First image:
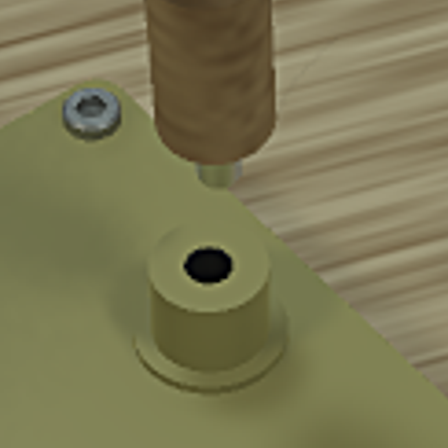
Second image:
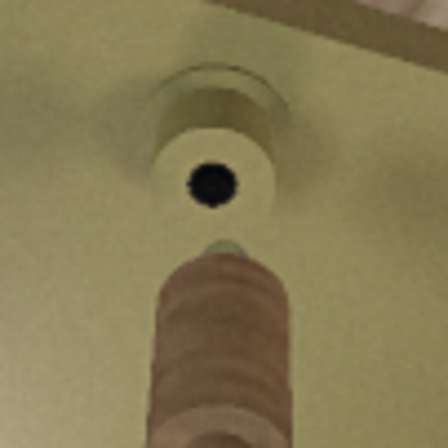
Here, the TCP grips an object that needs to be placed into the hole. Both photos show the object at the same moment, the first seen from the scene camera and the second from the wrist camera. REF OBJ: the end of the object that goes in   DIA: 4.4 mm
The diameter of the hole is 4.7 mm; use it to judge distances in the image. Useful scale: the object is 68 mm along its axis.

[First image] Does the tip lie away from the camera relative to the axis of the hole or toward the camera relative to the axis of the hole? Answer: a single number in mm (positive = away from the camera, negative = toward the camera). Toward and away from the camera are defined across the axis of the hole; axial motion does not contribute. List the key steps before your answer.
The first image: tip at [219, 175], hole at [208, 265]
The second image: tip at [225, 256], hole at [212, 184]
Let g be the gap along the axis, d the offset away from the first image's camera, and s the offset to the right in the first image
s ≈ 1.3 mm
In the first image it looks 9.1 mm out along the axis: 0.65 g + 0.76 d = 9.1
In the second image it looks 6.6 mm out along the axis: 0.45 g - 0.68 d - 0.57 s = 6.6
Solving: g = 15.0 mm, d = -0.9 mm
So: -0.9
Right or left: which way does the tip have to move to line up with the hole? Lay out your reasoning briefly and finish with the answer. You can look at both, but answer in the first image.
Tip at [219, 175], hole at [208, 265]
Gap along the axis ≈ 15.0 mm
Pushed straight in, it lands at [221, 272]
Its miss has a component of 12.4 px right
Scale that way ≈ 9.57 px/mm
Offset = 12.4 / 9.57 = 1.3 mm
So: Left
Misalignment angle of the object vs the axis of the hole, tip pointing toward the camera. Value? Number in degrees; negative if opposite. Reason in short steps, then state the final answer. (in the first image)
Tip at [219, 175]
20 mm back along its center line: [210, 43]
If it were straight, that would be at [216, 34]
The difference has a component of 7.8 px toward the camera
At about 7.46 px/mm, that's 7.8 / 7.46 = 1.0 mm
Its tail end leans asin(1.0 / 20) = 3° that way, so its tip points away from the camera
So: -3
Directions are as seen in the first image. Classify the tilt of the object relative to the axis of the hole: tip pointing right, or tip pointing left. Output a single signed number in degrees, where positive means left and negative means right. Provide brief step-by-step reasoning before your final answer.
Tip at [219, 175]
20 mm back along its center line: [210, 43]
If it were straight, that would be at [216, 34]
The difference has a component of 5.9 px left
At about 10.39 px/mm, that's 5.9 / 10.39 = 0.6 mm
Its tail end leans asin(0.6 / 20) = 2° that way, so its tip points right
So: -2
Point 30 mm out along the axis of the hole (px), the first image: [203, 64]
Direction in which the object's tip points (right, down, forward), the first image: [0.07, 0.56, 0.83]
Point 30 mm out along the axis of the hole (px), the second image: [202, 339]
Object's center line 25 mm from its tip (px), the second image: [219, 416]
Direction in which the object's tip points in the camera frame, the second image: [0.00, -0.57, 0.82]
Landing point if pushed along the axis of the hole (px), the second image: [228, 184]
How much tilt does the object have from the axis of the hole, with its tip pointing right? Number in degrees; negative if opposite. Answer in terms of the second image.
-1
